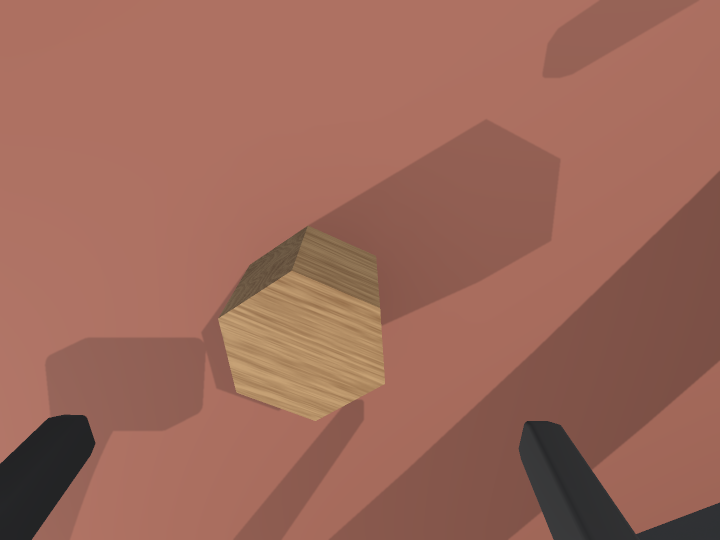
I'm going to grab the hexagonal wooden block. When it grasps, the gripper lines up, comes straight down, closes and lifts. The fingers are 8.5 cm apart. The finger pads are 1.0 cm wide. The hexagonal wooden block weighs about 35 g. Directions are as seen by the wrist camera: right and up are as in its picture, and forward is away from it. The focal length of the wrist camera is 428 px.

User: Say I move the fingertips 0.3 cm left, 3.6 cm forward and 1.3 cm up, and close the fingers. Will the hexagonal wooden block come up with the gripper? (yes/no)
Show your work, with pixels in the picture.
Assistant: Open fingertips: [160, 337] and [461, 341]
Their height above the table: 3.2 cm
Way in: clear.
The fingers overlap it by 0.3 cm from their tips.
Width at the pads: 4.3 cm
Once gripped, the pads press on it about 5° from head-on.
Weight: about 35 g
Center of mass: [311, 319], 0.2 cm horizontally from the middle of where it's gripped
The pads can hold that.
Answer: yes

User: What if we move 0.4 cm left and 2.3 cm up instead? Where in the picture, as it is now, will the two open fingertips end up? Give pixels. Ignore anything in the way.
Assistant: [70, 313] and [500, 319]

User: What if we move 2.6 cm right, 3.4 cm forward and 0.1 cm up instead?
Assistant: [263, 381] and [570, 385]

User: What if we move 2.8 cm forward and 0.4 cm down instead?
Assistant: [157, 406] and [481, 410]

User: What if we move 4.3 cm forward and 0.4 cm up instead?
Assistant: [181, 365] and [467, 368]

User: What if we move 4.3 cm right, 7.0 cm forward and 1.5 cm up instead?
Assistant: [331, 315] and [566, 318]

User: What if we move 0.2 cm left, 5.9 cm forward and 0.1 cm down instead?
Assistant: [196, 366] and [449, 370]
